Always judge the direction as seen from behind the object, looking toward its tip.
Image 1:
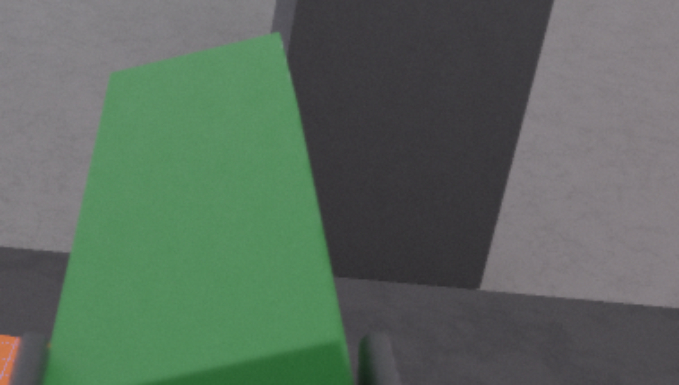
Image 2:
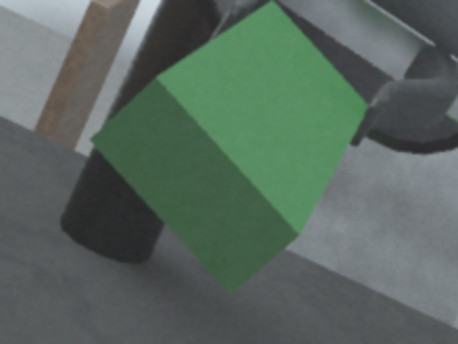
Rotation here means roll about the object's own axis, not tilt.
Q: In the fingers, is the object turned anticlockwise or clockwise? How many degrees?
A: Anticlockwise, 14.3 deg

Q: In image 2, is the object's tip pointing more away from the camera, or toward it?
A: Toward

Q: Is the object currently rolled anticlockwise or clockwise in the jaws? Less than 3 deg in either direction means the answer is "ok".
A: Anticlockwise

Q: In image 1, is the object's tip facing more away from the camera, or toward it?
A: Away
